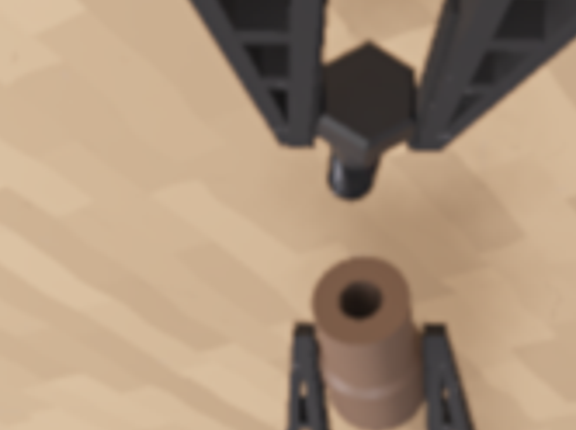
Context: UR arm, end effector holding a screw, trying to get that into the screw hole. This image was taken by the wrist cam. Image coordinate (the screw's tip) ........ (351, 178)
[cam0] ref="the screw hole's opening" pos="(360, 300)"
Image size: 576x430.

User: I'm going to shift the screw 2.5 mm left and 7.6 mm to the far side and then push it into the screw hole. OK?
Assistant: No. Swing the screw's rear end 6° left and 18° to the far side, pivoting on its tip. Then make that move, and guide it straight in.
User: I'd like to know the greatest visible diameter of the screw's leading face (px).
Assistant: 49 px
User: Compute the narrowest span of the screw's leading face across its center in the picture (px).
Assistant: 48 px
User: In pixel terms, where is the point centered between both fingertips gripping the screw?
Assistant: (360, 134)
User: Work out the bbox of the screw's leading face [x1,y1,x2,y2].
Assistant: [326, 154, 375, 202]
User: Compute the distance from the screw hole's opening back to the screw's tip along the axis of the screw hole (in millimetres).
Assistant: 52.5 mm
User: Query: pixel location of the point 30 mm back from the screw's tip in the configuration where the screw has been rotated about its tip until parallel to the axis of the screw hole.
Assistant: (327, 48)
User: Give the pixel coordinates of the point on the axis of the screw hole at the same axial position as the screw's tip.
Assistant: (328, 141)
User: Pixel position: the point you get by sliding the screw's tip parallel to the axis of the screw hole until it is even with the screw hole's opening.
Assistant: (378, 330)
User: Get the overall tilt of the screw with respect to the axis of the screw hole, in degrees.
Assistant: 19°
